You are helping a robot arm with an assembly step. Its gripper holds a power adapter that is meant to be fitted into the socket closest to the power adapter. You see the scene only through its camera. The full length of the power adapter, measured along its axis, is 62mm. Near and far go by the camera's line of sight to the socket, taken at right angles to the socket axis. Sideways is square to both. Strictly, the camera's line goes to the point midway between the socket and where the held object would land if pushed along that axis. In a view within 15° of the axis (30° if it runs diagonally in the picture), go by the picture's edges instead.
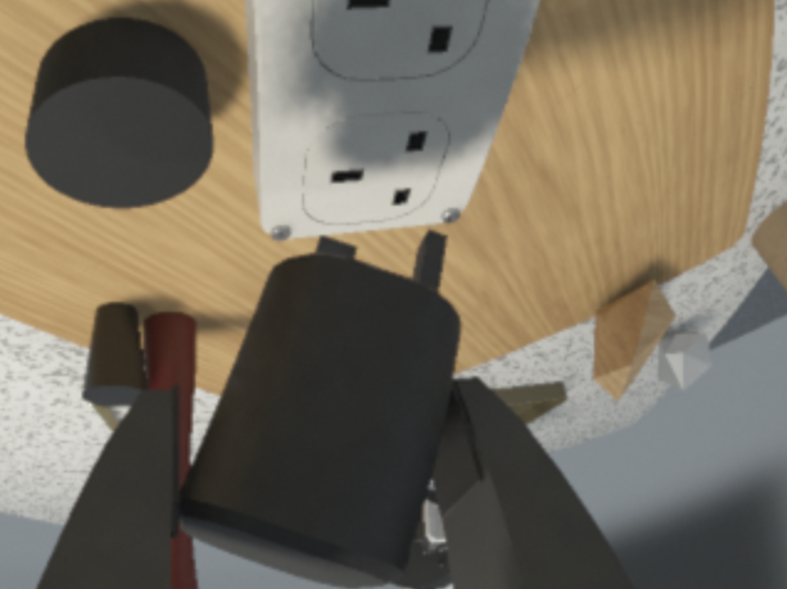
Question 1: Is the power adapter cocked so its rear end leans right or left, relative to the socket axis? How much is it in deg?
left, 22.3°

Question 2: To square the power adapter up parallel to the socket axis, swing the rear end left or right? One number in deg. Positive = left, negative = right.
-22.3

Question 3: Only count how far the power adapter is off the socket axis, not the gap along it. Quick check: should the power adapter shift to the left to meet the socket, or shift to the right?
It should shift to the right.

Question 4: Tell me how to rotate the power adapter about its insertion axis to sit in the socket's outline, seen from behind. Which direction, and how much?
Counterclockwise, 6.8 degrees

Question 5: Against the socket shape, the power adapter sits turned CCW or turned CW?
CW

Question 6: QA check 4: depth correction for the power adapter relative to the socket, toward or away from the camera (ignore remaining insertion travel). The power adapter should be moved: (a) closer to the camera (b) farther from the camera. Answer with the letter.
b
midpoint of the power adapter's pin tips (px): [371, 255]
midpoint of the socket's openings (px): [374, 173]
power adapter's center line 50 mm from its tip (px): [300, 492]
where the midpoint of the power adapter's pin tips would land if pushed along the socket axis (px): [339, 137]
